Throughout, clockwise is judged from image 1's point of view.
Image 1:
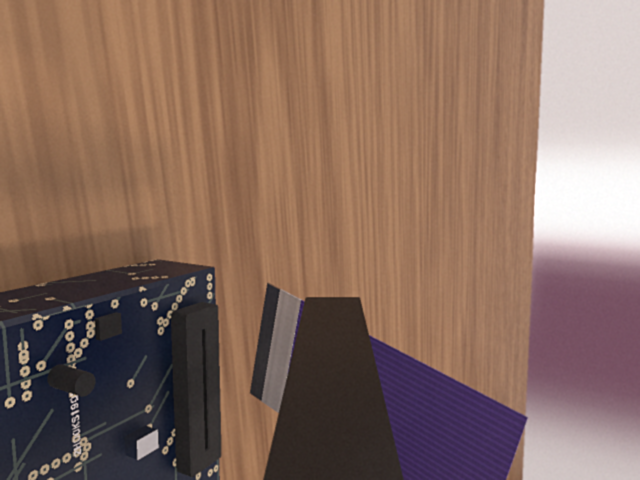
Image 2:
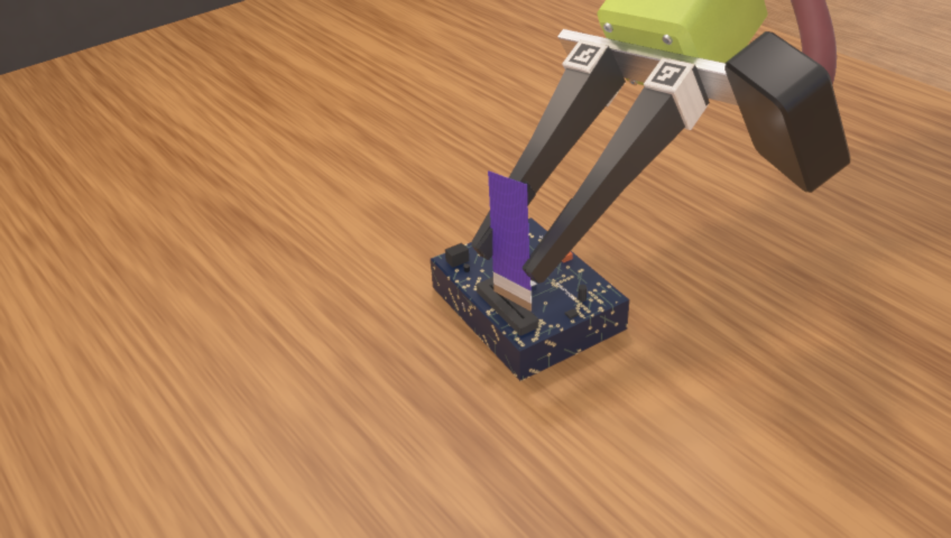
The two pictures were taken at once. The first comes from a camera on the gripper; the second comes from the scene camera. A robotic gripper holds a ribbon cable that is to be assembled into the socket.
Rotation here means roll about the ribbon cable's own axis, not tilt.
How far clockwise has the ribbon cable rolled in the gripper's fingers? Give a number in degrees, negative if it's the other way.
10
